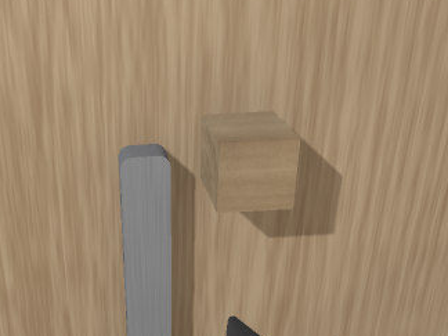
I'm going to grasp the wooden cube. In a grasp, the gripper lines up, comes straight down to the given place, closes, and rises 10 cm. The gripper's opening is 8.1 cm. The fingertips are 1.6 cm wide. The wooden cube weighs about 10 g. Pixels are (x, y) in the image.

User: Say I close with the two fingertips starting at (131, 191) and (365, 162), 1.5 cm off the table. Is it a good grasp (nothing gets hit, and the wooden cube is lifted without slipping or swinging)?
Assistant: Yes.
